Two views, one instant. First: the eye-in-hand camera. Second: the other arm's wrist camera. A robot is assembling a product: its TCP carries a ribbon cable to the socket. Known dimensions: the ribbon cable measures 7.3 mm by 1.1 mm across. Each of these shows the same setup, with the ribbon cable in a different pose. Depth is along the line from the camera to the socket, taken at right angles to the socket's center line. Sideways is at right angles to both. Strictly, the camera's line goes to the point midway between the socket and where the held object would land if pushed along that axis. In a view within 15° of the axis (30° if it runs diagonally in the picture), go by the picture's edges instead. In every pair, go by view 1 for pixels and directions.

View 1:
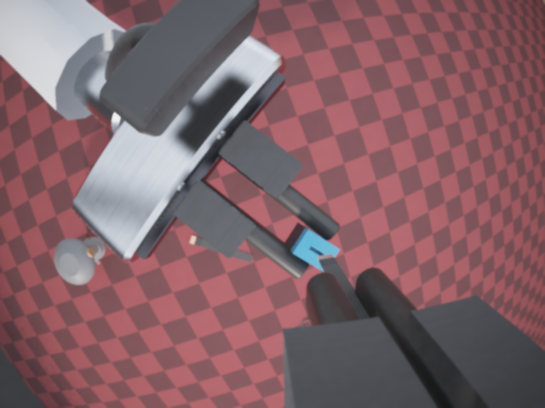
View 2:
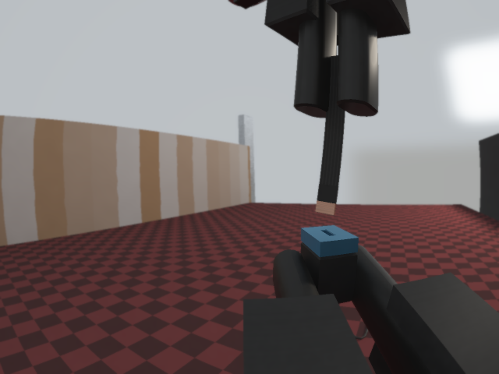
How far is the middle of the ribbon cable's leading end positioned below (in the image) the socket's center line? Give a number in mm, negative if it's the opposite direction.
1
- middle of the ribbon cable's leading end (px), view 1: [324, 256]
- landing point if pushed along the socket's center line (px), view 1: [320, 252]

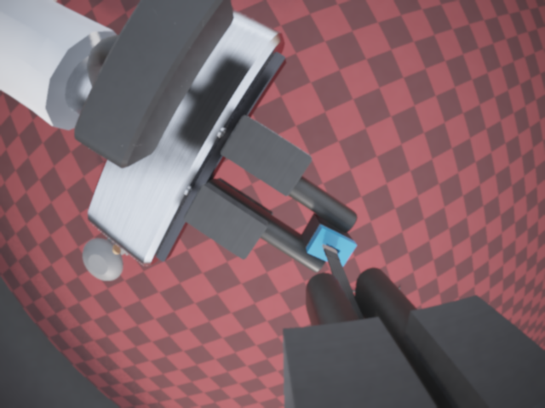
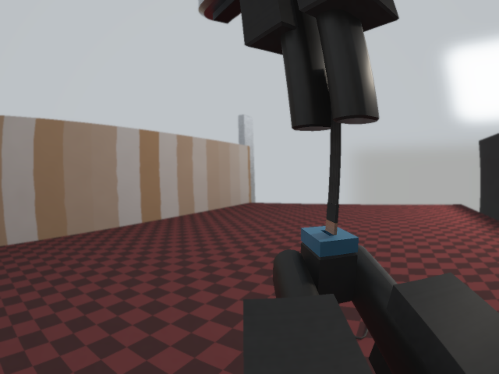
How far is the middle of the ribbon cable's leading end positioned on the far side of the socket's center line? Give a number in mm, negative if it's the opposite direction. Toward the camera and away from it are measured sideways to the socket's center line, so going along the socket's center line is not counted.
-2
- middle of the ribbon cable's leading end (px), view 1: [328, 247]
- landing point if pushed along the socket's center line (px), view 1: [328, 247]
